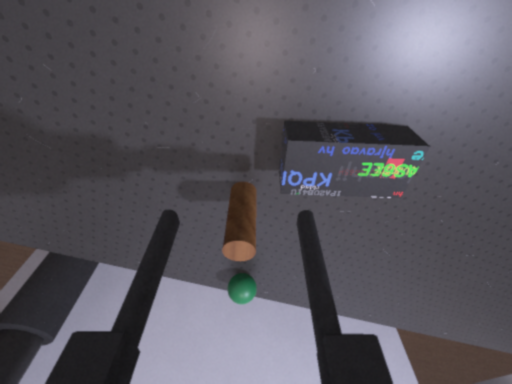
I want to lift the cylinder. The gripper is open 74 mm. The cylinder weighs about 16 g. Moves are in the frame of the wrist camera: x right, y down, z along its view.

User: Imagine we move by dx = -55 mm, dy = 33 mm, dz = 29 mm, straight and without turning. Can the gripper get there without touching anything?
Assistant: No

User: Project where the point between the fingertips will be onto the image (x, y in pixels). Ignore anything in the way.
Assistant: [166, 258]

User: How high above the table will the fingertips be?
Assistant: 59 mm
